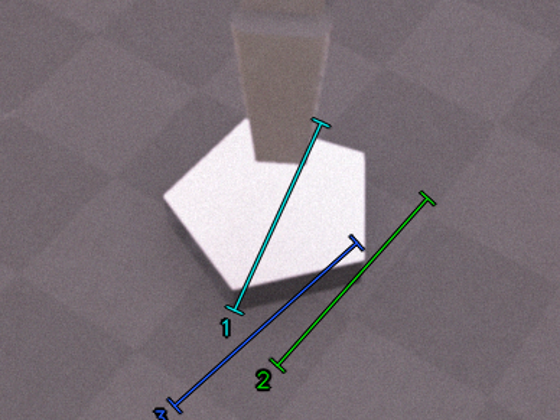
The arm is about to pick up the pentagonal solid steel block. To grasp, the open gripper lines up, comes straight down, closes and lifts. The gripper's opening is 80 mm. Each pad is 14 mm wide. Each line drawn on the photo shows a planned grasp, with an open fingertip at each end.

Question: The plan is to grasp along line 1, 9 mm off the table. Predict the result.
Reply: It's held firmly, and lifts cleanly.
